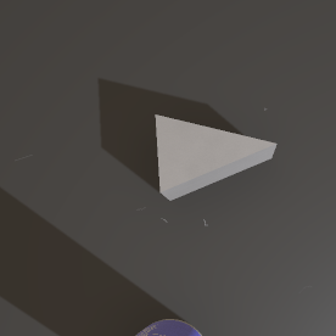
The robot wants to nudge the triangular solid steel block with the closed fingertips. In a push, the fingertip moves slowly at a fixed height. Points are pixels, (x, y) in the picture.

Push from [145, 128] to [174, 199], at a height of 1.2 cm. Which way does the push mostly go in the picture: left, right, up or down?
down

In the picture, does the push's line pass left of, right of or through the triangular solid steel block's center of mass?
Left of it

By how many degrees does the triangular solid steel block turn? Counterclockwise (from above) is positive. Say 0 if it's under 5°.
14
